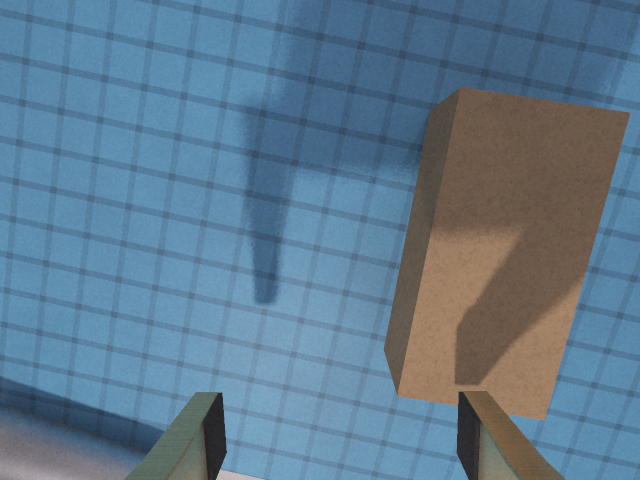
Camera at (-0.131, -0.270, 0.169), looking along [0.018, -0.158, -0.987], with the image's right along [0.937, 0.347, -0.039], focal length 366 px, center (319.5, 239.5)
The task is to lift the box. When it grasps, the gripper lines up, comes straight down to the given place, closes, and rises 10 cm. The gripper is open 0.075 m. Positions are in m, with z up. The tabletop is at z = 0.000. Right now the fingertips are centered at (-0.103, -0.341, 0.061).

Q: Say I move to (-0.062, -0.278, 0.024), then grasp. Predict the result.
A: It's held firmly, and lifts cleanly.

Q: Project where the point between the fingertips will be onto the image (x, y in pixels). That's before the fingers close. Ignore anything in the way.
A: (489, 262)

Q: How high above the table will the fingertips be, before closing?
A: 0.024 m

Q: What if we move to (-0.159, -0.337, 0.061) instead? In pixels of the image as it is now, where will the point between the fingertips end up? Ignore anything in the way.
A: (179, 352)

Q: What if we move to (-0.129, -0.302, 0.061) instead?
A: (303, 283)

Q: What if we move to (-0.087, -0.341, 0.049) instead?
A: (379, 416)
